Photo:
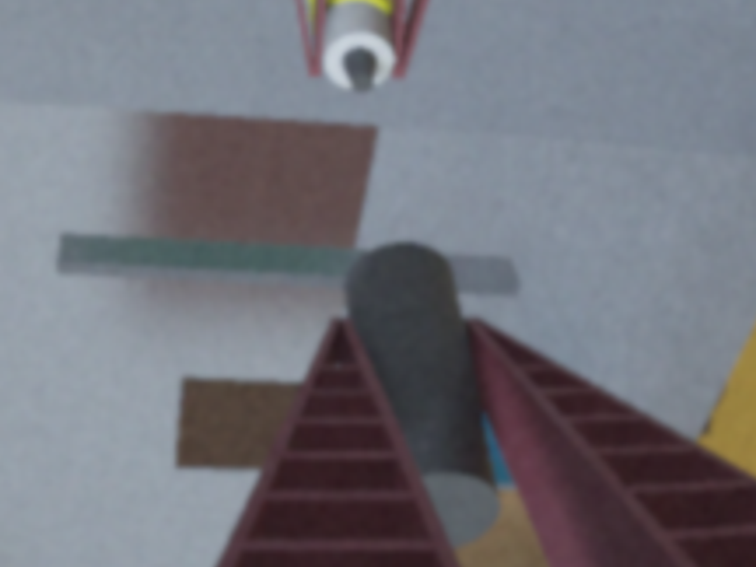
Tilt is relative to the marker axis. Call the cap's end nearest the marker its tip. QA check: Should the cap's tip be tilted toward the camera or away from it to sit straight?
The tip should be tilted 5° toward the camera.
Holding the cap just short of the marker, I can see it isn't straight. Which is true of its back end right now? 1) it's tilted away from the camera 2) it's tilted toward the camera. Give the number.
2
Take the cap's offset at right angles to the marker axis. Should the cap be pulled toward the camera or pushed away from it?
pulled
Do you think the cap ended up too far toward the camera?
No
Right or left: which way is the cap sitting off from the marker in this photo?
right
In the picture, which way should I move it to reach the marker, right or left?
left
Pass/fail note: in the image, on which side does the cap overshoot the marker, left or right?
Right
